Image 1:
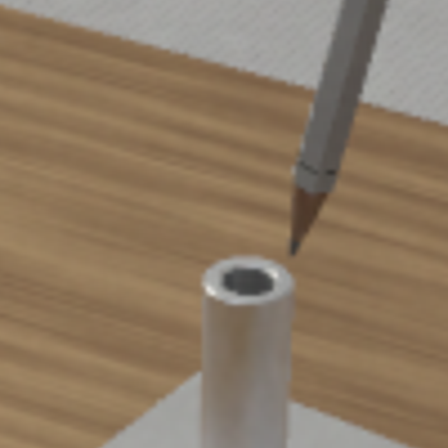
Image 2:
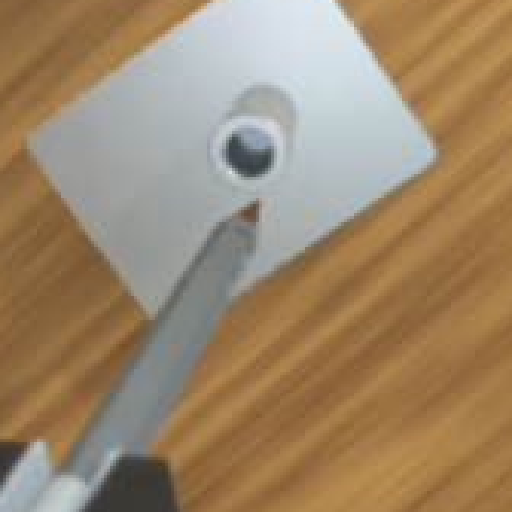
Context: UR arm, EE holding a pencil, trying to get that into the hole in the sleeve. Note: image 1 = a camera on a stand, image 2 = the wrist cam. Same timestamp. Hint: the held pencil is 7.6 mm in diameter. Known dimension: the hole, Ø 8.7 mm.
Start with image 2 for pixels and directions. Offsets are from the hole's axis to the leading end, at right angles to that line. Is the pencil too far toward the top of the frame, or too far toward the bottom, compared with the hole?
Too far toward the bottom

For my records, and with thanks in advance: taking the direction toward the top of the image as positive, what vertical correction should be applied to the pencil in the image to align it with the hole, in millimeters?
+8 mm

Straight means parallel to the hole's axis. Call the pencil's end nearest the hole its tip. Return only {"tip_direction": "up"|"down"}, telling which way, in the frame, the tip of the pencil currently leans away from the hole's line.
{"tip_direction": "up"}

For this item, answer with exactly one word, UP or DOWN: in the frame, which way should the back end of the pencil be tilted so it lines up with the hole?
UP

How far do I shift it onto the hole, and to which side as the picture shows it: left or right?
2 mm to the left

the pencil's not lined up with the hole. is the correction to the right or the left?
to the left

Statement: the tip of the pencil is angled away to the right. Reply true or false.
true

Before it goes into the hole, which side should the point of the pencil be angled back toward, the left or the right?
It should be angled back toward the left.
